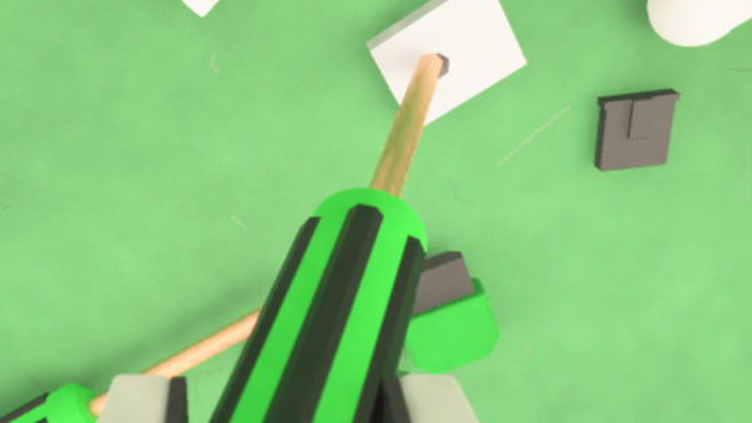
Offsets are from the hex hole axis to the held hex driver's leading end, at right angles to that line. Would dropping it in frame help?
Yes

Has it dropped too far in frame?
No

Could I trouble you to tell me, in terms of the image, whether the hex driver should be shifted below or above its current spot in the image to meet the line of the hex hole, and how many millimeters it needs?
Below, 1.5 mm

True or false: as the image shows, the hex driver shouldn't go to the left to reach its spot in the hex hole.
True

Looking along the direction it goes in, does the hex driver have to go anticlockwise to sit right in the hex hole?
Yes

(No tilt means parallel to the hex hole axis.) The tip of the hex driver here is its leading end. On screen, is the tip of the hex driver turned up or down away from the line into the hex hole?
up

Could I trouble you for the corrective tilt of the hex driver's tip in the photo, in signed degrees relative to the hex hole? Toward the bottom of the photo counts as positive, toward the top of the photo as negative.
+11°

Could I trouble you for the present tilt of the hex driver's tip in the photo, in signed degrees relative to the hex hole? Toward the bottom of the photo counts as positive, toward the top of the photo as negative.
-11°

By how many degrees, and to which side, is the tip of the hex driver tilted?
18° to the right

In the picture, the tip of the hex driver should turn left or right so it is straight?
left
